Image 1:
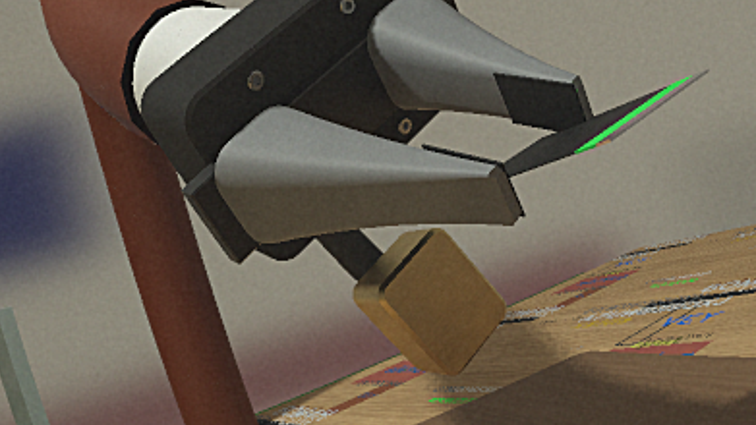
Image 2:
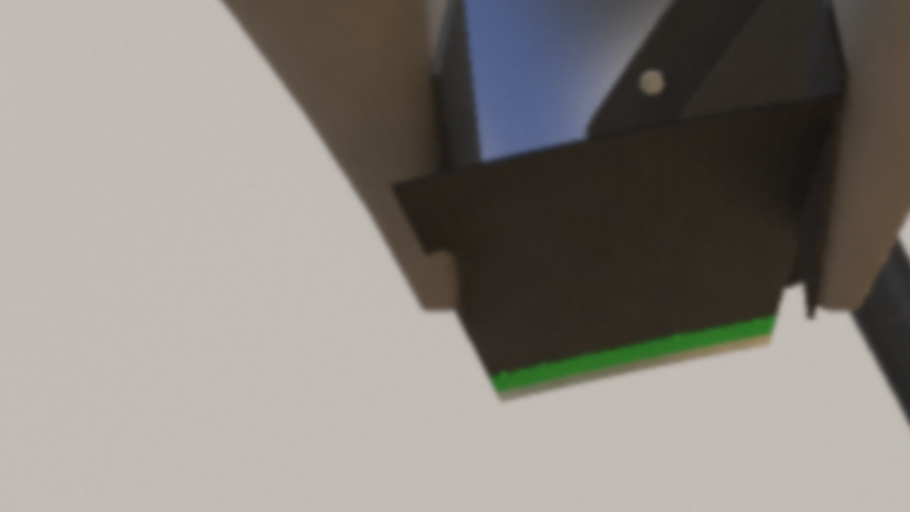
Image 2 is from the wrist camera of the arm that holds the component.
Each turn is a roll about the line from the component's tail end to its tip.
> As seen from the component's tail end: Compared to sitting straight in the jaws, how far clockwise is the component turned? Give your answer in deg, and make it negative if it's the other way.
-13

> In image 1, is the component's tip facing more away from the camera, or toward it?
Toward

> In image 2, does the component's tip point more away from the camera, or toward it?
Away

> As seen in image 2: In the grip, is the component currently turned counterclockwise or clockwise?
Counterclockwise

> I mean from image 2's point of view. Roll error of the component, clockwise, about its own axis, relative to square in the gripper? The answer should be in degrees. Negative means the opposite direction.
-13
